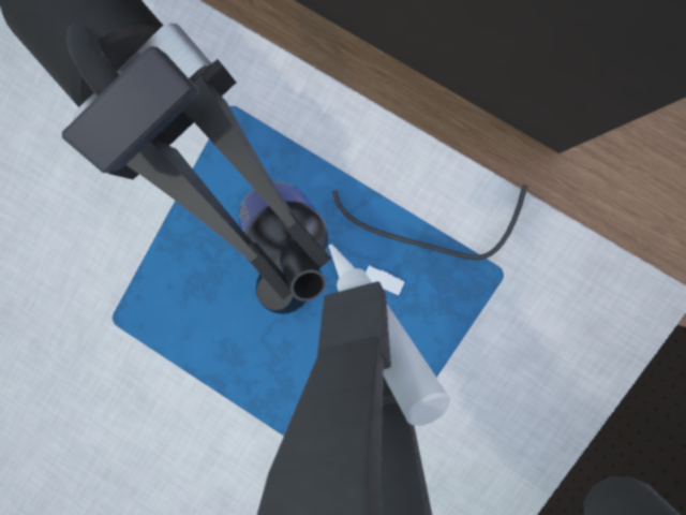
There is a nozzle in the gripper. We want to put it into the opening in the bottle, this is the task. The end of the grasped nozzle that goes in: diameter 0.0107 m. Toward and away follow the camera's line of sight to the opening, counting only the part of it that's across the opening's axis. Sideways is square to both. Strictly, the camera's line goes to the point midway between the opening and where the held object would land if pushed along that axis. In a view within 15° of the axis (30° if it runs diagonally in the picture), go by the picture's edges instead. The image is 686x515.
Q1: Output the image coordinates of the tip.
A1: (330, 245)
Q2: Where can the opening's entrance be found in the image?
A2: (308, 285)
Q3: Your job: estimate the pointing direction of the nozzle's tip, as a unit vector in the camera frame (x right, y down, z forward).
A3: [-0.32, -0.52, 0.79]
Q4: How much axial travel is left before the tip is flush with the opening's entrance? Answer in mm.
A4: 0.2 mm
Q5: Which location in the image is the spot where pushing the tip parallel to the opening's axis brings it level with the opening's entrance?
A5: (330, 245)
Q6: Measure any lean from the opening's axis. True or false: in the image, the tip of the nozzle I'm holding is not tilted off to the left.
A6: True
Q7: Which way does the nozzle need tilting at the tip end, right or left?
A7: Left
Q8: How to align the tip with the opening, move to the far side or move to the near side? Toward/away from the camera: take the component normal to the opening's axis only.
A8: far side
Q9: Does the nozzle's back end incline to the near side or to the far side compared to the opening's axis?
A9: far side
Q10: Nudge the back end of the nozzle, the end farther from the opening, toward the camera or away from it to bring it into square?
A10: Toward the camera
